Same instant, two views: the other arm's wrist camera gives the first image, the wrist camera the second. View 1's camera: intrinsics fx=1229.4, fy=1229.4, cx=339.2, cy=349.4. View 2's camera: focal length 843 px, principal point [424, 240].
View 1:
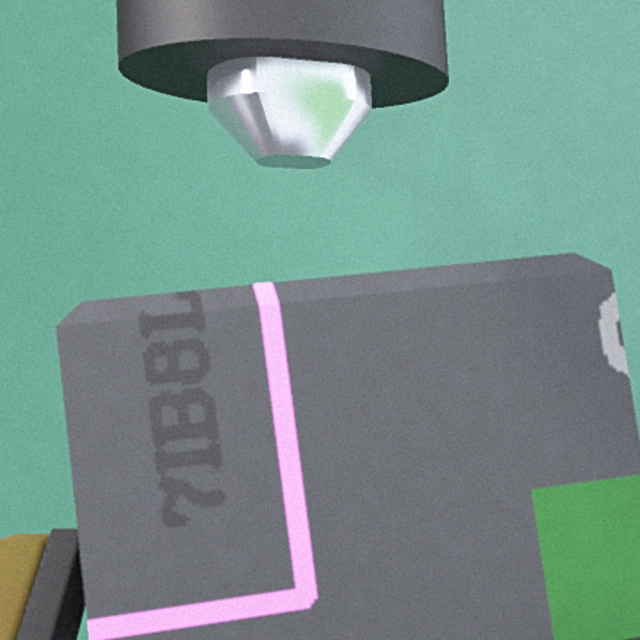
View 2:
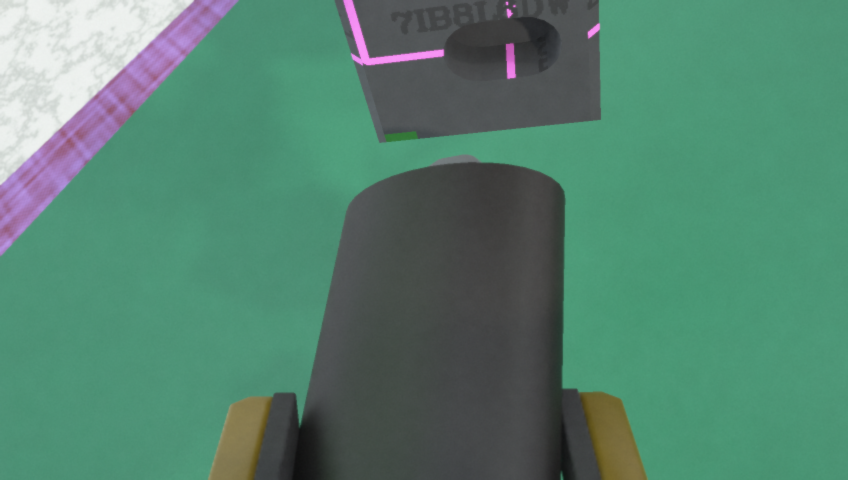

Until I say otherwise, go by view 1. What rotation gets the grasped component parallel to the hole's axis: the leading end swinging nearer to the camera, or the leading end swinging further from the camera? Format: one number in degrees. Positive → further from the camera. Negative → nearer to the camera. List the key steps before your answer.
Leading end at [293, 162]
10 mm back along its center line: [287, 42]
If it were straight, that would be at [277, 43]
The difference has a component of 0.3 px further from the camera
At about 4.59 px/mm, that's 0.3 / 4.59 = 0.1 mm
Its rear end leans asin(0.1 / 10) = 1° that way, so its leading end points nearer to the camera
Answer: 1
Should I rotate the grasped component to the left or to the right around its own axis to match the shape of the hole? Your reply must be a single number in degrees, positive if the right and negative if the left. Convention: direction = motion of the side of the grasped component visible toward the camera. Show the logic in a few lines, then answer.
Across its leading end, its midline runs from [257, 159] to [329, 164]
Matched to the hole, that would run from [256, 162] to [331, 162]
So it's rolled about 11° to the right
Answer: -11
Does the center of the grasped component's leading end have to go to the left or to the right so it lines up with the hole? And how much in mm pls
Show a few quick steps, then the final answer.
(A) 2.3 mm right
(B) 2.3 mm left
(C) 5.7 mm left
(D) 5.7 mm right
Leading end at [293, 162], hole at [240, 333]
Gap along the axis ≈ 14.2 mm
Pushed straight in, it lands at [317, 336]
Its miss has a component of 75.5 px to the right
Scale that way ≈ 13.18 px/mm
Offset = 75.5 / 13.18 = 5.7 mm
Answer: C
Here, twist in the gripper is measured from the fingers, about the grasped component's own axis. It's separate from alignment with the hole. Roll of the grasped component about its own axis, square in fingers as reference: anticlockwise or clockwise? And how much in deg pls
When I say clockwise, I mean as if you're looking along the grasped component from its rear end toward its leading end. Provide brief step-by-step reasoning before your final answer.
Across its leading end, its midline runs from [257, 159] to [329, 164]
Square in the fingers, that would run from [255, 163] to [331, 160]
So it's rolled about 21° anticlockwise
Answer: Anticlockwise, 21°
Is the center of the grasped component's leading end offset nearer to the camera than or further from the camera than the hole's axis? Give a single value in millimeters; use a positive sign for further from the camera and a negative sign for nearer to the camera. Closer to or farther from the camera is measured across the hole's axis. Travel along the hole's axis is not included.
6.7
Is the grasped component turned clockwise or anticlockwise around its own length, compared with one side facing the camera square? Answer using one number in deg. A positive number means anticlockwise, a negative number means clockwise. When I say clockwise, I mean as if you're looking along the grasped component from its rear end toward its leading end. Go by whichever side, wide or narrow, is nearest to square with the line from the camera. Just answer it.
21
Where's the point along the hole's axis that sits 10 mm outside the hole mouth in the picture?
[223, 201]
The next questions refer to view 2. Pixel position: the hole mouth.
[502, 50]
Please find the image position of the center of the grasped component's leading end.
[456, 166]
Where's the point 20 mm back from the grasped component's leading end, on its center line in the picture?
[441, 298]
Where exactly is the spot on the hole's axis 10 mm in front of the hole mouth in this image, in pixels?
[504, 104]
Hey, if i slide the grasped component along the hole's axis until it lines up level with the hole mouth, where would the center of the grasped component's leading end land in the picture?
[457, 88]
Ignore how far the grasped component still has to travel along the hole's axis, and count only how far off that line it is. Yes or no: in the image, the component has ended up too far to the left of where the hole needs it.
Yes
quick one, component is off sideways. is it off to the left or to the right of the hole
to the left
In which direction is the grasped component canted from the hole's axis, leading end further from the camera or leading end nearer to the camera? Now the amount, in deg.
0°
